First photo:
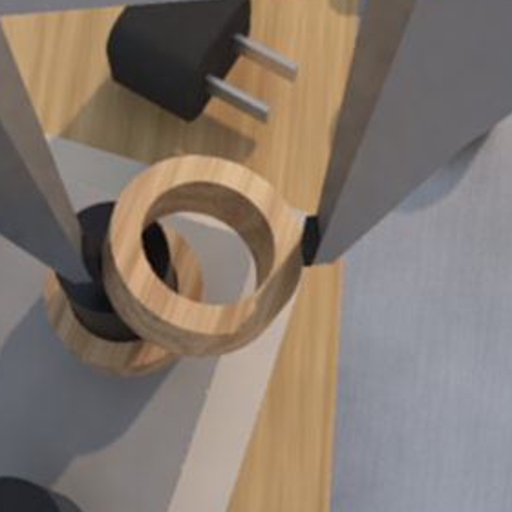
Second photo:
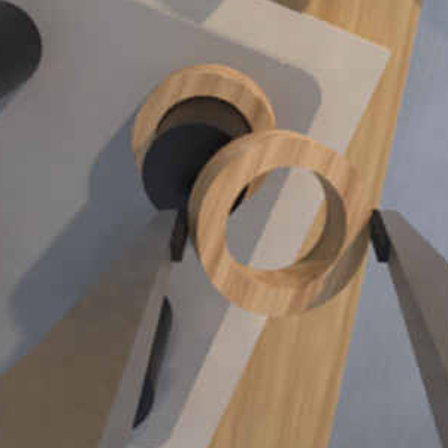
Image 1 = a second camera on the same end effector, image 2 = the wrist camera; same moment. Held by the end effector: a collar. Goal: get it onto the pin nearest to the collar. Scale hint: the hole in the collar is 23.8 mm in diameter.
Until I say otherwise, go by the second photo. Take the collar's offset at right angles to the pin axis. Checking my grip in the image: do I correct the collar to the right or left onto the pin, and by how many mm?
Left, 16.2 mm
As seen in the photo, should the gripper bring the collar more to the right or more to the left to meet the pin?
It should bring it more to the left.
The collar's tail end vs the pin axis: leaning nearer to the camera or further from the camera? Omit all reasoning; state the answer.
Nearer
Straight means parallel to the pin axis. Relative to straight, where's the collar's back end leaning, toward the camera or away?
It's leaning toward the camera.
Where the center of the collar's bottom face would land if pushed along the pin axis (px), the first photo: [194, 279]
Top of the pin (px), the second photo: [195, 175]
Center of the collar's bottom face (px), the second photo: [270, 213]
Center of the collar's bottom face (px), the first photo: [193, 269]
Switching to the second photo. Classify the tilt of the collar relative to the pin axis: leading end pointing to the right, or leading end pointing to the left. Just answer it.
Left
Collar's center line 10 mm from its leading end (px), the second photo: [285, 226]
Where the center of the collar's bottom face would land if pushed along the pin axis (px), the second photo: [270, 202]
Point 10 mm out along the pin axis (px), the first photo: [104, 238]
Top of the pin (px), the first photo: [111, 256]
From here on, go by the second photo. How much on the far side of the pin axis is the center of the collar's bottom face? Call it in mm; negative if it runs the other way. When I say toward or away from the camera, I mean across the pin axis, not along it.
3.9
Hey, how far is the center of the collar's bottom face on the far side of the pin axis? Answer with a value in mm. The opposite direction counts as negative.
3.9
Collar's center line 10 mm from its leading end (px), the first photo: [207, 245]
